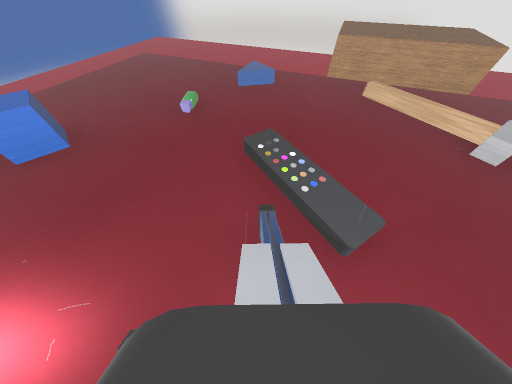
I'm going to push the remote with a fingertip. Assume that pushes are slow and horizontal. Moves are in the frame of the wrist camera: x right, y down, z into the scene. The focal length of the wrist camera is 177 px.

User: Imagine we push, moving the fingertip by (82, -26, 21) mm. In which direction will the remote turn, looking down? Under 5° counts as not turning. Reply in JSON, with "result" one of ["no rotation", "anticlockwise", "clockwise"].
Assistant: {"result": "anticlockwise"}

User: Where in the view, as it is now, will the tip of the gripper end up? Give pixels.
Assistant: (344, 190)

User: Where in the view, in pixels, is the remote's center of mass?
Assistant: (298, 177)

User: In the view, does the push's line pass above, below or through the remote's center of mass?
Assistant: Below it
